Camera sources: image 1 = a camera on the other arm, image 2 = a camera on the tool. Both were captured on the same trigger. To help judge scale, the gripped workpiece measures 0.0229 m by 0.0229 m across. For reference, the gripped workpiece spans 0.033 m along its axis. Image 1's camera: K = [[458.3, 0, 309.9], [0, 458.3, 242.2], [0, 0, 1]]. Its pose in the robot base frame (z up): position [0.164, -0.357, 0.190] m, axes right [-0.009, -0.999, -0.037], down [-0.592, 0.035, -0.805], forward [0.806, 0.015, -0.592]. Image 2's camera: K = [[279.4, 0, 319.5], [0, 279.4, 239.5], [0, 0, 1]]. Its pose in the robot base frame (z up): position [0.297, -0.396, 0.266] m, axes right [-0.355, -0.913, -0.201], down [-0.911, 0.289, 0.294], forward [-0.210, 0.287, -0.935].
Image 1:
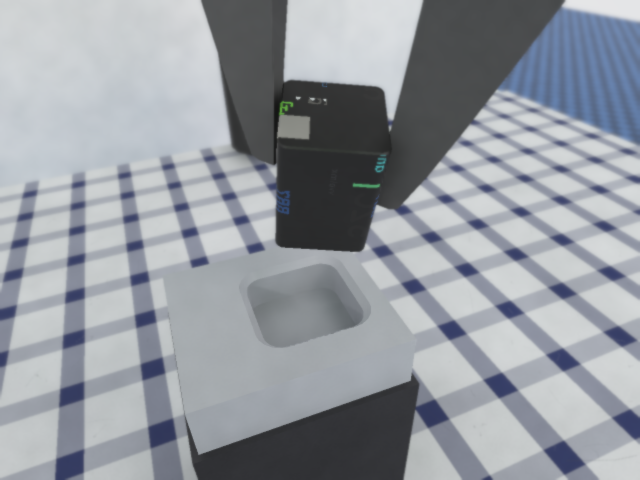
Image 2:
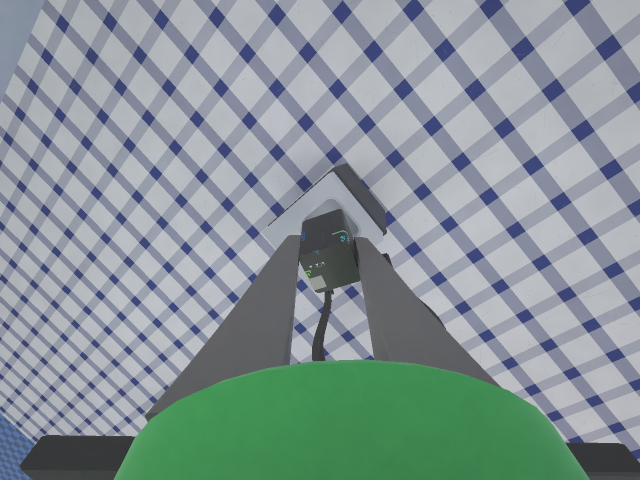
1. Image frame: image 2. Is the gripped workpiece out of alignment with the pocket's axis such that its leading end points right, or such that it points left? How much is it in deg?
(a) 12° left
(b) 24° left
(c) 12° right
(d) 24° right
a
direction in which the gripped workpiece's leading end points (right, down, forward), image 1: [-0.07, 0.60, 0.80]
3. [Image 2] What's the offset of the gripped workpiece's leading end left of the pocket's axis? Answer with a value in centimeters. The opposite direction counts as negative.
-0.4
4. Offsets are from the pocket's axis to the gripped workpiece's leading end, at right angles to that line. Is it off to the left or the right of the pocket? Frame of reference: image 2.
right
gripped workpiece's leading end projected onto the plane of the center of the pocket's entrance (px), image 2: (335, 221)
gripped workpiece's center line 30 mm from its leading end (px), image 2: (330, 264)
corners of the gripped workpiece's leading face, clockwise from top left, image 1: (280, 182), (361, 187), (364, 253), (274, 247)
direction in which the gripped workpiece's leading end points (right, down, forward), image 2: [-0.01, -0.51, 0.86]
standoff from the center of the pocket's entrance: 2.6 cm
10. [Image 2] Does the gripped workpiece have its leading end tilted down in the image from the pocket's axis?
no
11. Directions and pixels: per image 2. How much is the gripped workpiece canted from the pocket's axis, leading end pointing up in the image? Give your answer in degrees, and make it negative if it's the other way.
+13
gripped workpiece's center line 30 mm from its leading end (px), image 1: (332, 125)
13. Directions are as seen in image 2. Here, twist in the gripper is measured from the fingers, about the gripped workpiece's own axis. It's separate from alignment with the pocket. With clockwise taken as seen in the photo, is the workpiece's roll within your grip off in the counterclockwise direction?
Yes
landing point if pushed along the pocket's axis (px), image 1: (322, 288)
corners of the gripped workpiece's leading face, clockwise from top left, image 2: (300, 221), (341, 207), (355, 242), (316, 255)
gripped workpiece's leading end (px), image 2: (328, 232)
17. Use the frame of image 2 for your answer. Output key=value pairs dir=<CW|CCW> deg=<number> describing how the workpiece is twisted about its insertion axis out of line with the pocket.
dir=CW deg=21
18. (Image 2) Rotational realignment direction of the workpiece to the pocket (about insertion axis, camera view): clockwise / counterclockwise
counterclockwise
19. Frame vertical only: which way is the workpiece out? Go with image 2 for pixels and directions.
Toward the top
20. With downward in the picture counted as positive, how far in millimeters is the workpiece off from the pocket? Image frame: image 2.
-5 mm
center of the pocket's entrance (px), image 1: (302, 296)
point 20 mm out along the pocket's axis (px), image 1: (299, 241)
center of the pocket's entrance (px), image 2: (328, 228)
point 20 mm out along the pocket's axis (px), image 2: (322, 237)
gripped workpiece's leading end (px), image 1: (320, 216)
